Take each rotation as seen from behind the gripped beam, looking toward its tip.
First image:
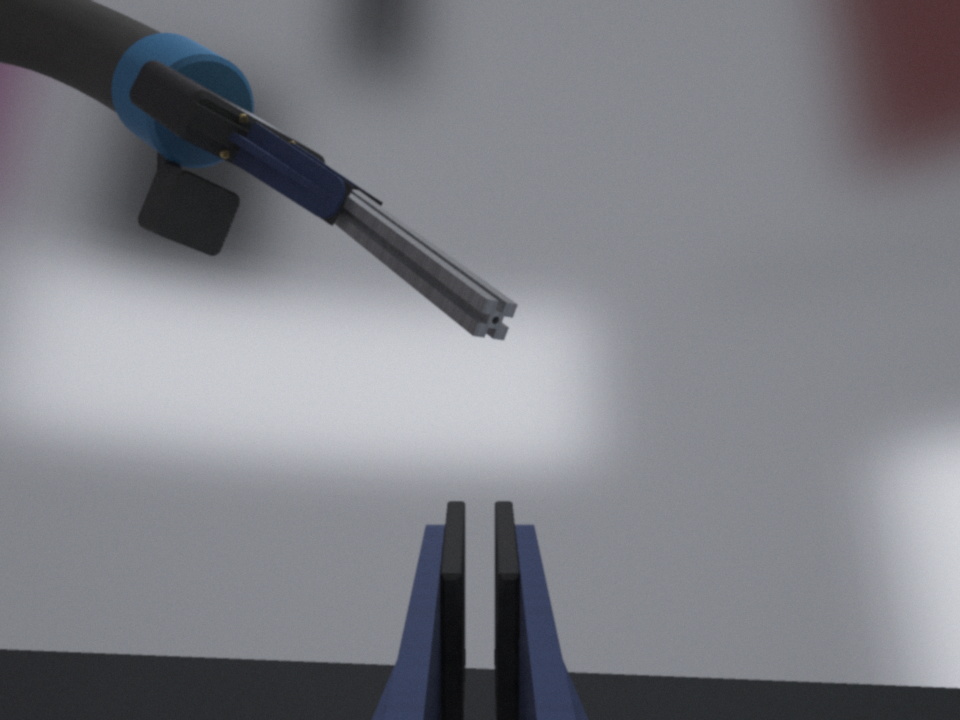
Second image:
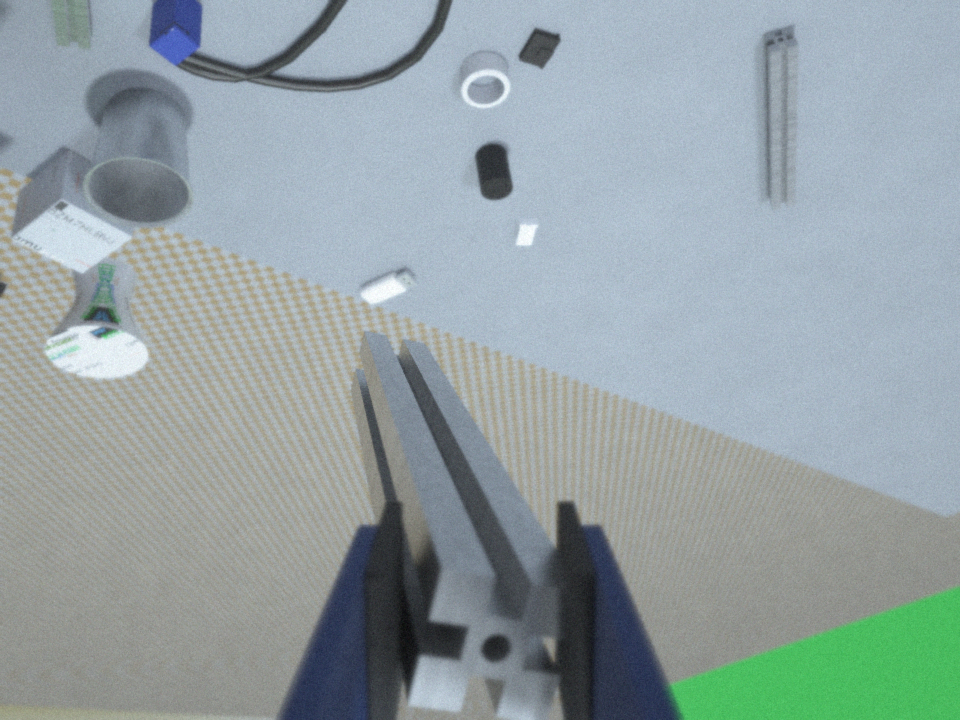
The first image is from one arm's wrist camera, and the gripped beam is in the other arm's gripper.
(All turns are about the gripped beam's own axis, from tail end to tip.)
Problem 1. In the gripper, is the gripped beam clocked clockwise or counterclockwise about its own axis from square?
clockwise
